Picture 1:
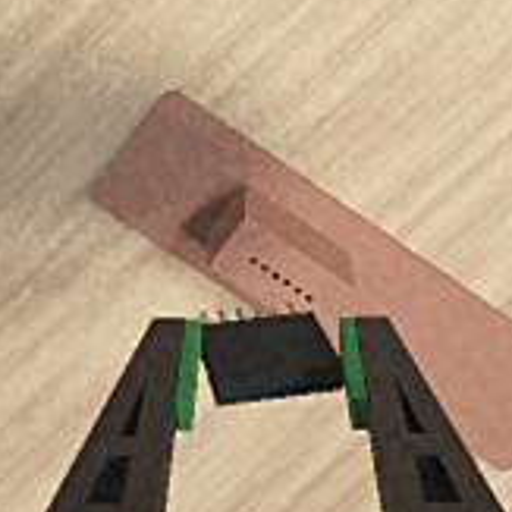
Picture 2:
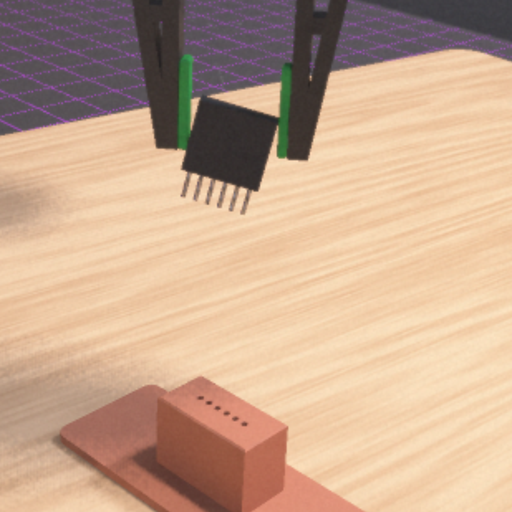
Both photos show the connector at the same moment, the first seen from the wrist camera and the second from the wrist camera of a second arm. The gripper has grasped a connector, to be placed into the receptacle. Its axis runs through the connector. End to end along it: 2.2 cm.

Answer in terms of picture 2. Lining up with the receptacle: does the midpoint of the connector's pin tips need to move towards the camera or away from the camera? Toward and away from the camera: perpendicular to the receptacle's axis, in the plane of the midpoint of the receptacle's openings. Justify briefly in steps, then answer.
Picture 2: tip at (213, 205), receptacle at (221, 410)
Picture 1: tip at (246, 309), receptacle at (280, 279)
Let g be the gap along the axis, d the offset away from picture 2's camera, and s the offset to the right in picture 2
s ≈ -3.5 mm
In picture 2 it looks 41.1 mm out along the axis: 0.82 g + 0.57 d + 0.01 s = 41.1
In picture 1 it looks 3.9 mm out along the axis: 0.46 g - 0.88 d - 0.09 s = 3.9
Solving: g = 38.9 mm, d = 16.2 mm
Answer: towards
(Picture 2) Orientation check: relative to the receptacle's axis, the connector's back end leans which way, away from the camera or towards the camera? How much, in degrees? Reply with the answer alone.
away, 1 degree
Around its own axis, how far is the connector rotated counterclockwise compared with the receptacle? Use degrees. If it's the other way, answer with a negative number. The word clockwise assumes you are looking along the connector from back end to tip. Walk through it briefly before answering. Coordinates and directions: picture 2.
Across its tip, its midline runs from (181, 196) to (244, 214)
Matched to the receptacle, that would run from (191, 191) to (235, 219)
So it's rolled about 37° counterclockwise
Answer: +37
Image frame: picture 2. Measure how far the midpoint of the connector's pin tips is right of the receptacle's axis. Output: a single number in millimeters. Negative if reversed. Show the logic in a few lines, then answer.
Tip at (213, 205), receptacle at (221, 410)
Gap along the axis ≈ 38.9 mm
Pushed straight in, it lands at (207, 367)
Its miss has a component of 16.5 px left
Scale that way ≈ 4.73 px/mm
Offset = 16.5 / 4.73 = 3.5 mm
Answer: -3.5
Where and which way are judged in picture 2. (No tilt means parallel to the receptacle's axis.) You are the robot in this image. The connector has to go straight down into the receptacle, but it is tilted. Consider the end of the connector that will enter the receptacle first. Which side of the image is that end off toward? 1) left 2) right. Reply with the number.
1
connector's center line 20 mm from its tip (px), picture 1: (278, 380)
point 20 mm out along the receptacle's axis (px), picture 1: (283, 337)
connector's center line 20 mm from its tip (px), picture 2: (238, 115)
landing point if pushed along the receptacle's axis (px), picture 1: (249, 201)
